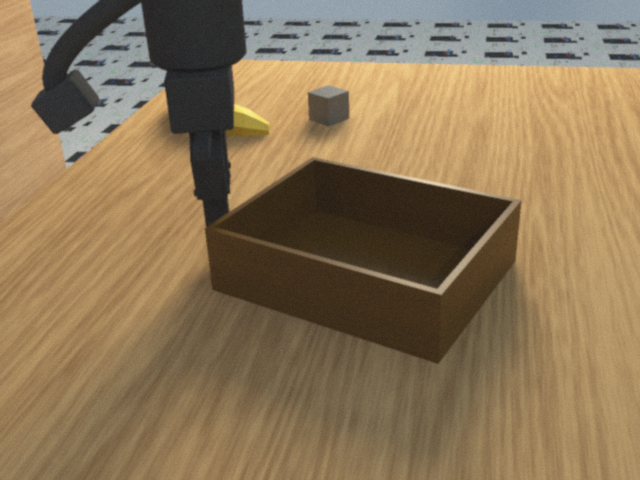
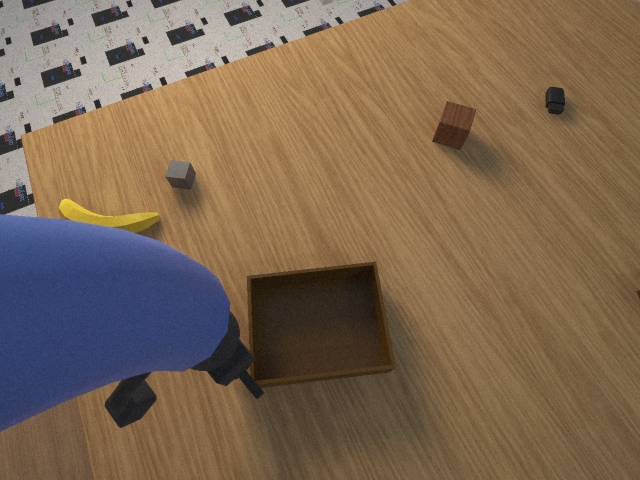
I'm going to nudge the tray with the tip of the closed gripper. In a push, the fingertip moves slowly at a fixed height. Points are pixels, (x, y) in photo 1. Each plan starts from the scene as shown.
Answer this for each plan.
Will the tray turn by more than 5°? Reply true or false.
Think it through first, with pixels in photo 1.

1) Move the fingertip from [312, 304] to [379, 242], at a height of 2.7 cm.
Center of mass: [366, 255]
Looking along the push, its line passes 1.0 cm right of the center of mass.
Pushing on the right turns it counterclockwise.
Answer: true

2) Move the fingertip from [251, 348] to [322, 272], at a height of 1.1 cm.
Center of mass: [366, 255]
Looking along the push, its line passes 1.9 cm left of the center of mass.
Pushing on the left turns it clockwise.
Answer: true
